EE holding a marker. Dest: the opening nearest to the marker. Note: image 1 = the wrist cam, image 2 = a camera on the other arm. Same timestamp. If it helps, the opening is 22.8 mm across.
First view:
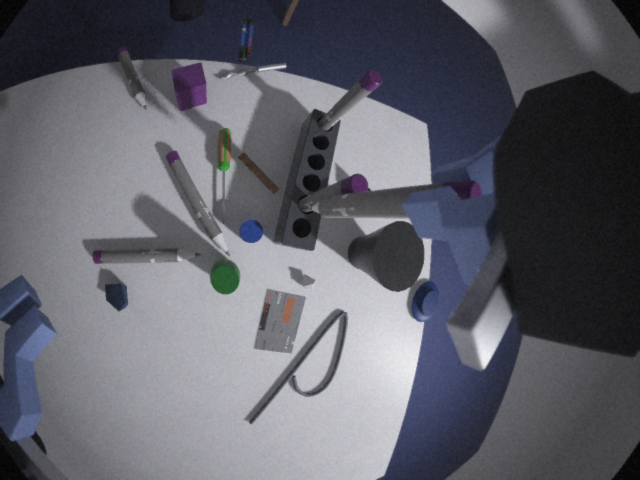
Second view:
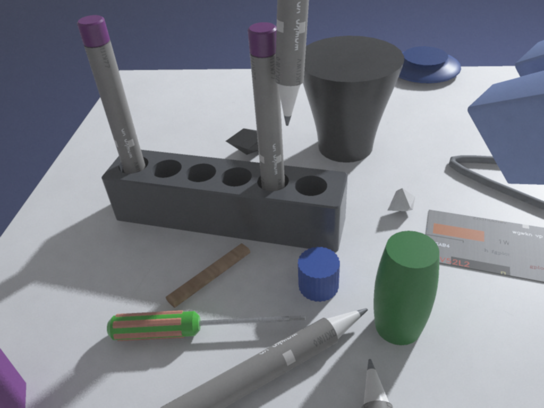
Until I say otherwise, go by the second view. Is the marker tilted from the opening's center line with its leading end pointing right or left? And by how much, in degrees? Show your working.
Leading end at [287, 125]
50 mm back along its center line: [291, 43]
If it were straight, that would be at [283, 46]
The difference has a component of 7.1 px right
At about 1.82 px/mm, that's 7.1 / 1.82 = 3.9 mm
Its rear end leans asin(3.9 / 50) = 4° that way, so its leading end points left
Final answer: left, 4°
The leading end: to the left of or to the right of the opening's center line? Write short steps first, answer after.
Leading end at [287, 125], opening at [311, 185]
Gap along the axis ≈ 56.8 mm
Pushed straight in, it lands at [290, 195]
Its miss has a component of 21.1 px left
Scale that way ≈ 1.44 px/mm
Offset = 21.1 / 1.44 = 14.7 mm
Final answer: left
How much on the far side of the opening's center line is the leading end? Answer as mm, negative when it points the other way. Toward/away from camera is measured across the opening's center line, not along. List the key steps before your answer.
The second view: leading end at [287, 125], opening at [311, 185]
The first view: leading end at [310, 208], opening at [301, 227]
Let g be the gap along the axis, d the offset away from the second view's camera, and s the offset to the right in the second view
s ≈ -14.7 mm
In the second view it looks 37.1 mm out along the axis: 0.78 g + 0.63 d + 0.02 s = 37.1
In the first view it looks 10.3 mm out along the axis: 0.33 g + 0.94 d - 0.13 s = 10.3
Solving: g = 56.9 mm, d = -11.0 mm
Final answer: -11.0
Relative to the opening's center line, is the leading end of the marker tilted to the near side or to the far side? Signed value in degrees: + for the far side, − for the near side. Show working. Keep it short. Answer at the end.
If it were straight, the marker would be seen about 58° from end-on
It's seen about 64° from end-on
Its rear end leans 64 - 58 = 6° to the far side, so its leading end points to the near side
Final answer: -6
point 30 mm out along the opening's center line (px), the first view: [311, 226]
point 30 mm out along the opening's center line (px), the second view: [310, 150]
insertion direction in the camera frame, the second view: [0.06, 0.75, 0.65]
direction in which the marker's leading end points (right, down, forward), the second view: [-0.02, 0.82, 0.58]
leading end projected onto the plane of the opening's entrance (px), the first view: [292, 214]
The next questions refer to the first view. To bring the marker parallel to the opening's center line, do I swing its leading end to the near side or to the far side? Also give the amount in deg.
far side, 5°
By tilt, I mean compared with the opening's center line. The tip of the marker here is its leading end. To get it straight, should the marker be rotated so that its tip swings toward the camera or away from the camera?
Away from the camera
